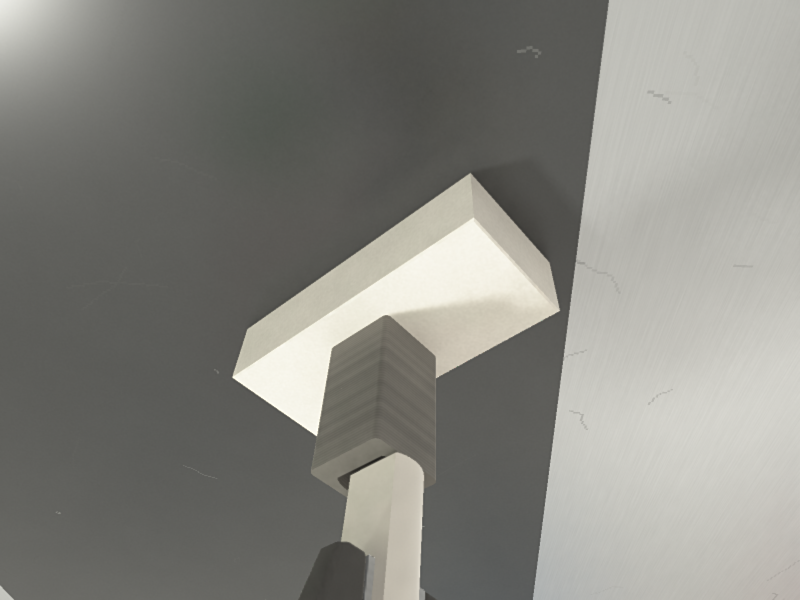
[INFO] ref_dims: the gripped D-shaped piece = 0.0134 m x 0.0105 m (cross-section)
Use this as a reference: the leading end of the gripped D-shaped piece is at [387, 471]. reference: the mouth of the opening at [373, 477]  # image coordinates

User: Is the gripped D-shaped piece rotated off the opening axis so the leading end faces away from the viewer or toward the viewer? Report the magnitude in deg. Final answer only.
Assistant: Away, 1.6°

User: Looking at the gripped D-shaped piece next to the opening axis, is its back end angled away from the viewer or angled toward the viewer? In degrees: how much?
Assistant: Toward, 1.6°

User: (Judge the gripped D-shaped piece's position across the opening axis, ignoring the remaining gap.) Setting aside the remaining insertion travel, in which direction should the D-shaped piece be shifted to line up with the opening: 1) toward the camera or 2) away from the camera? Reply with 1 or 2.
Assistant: 2

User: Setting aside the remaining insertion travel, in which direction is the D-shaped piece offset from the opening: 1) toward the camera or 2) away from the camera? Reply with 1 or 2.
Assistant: 1

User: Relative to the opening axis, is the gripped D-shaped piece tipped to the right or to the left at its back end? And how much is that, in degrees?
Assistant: Left, 1.4°

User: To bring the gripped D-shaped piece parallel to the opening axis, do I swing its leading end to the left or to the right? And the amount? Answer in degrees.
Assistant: Left, 1.4°

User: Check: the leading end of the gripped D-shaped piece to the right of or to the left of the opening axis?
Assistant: Right

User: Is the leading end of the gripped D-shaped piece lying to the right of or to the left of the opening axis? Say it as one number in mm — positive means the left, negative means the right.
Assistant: -2.4
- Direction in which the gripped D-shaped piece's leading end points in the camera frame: [0.06, -0.63, 0.78]
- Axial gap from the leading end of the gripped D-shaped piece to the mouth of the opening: 0.3 mm
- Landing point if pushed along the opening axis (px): [387, 470]
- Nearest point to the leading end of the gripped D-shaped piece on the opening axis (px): [373, 478]
